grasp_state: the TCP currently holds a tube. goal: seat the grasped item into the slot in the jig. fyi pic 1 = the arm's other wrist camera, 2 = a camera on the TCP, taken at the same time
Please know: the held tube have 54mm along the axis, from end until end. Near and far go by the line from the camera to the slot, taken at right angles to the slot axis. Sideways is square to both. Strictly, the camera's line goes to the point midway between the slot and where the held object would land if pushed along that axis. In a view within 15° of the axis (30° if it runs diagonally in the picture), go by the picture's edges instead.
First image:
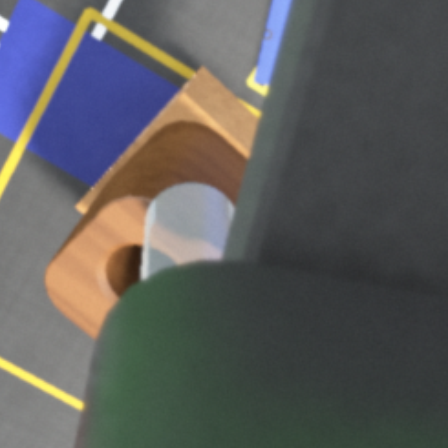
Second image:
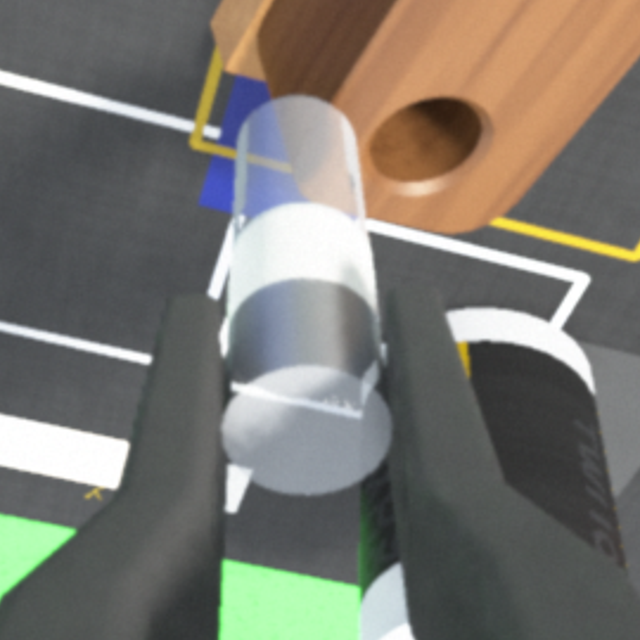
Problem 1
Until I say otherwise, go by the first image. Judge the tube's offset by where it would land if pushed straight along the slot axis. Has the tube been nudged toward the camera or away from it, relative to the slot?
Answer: Toward it
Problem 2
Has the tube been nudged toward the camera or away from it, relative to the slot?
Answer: Toward it
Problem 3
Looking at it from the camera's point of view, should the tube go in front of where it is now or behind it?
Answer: behind
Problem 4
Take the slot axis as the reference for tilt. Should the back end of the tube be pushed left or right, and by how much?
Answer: Left, 13.2°
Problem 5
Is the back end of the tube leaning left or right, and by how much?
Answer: Right, 13.2°
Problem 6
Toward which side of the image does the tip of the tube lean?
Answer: Left
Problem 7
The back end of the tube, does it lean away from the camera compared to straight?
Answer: No
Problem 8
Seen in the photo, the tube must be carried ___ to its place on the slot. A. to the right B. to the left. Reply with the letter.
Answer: B
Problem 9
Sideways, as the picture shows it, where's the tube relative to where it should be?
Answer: Too far right
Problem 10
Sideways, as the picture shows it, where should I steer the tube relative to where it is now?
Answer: Further left
